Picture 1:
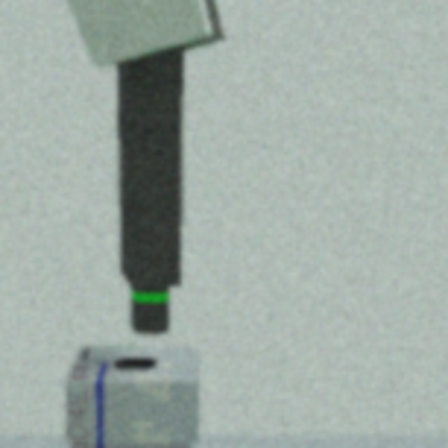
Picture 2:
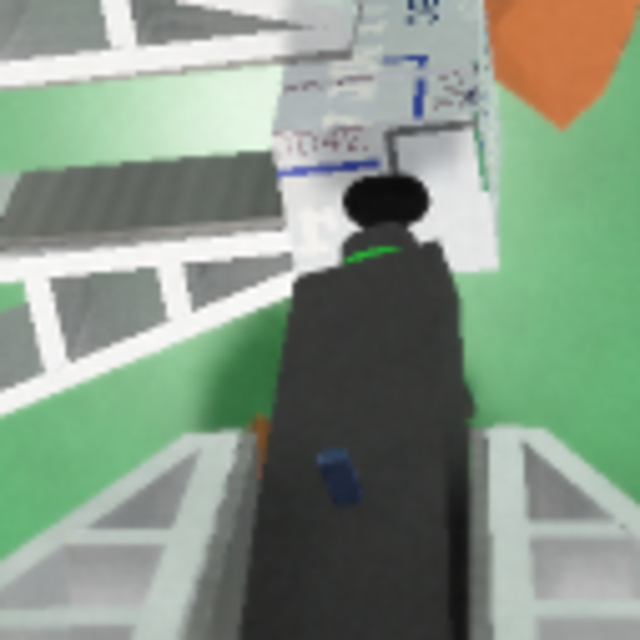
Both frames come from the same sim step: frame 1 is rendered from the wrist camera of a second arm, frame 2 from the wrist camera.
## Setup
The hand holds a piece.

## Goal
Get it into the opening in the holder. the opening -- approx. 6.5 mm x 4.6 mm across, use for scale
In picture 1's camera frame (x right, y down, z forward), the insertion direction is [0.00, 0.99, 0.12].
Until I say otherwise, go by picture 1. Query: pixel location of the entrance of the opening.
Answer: (135, 363)
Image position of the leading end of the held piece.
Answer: (150, 330)
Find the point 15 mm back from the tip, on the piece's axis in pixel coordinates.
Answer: (149, 187)
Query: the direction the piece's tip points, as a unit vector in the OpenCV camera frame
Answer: [0.00, 0.99, 0.10]
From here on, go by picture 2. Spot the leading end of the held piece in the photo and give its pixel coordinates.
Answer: (379, 247)
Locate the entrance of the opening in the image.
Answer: (386, 201)
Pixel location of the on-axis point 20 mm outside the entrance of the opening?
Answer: (371, 356)
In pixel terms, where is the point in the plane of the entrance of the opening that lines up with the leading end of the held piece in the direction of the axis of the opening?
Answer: (382, 220)
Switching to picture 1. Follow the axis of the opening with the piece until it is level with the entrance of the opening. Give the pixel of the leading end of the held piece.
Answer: (150, 364)
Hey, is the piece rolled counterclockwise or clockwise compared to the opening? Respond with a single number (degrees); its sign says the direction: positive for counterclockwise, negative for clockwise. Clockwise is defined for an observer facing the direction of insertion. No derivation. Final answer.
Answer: 10
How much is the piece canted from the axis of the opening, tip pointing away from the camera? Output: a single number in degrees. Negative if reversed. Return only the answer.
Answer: -1
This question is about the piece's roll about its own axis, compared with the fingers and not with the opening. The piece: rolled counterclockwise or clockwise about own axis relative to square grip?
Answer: Counterclockwise
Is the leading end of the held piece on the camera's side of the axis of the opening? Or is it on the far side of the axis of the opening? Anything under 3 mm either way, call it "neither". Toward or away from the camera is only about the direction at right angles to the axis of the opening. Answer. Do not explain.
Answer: neither
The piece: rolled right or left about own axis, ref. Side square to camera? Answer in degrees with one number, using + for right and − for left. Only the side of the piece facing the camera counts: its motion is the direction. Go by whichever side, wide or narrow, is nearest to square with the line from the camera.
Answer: 7
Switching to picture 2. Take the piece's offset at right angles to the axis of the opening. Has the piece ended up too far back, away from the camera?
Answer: Yes
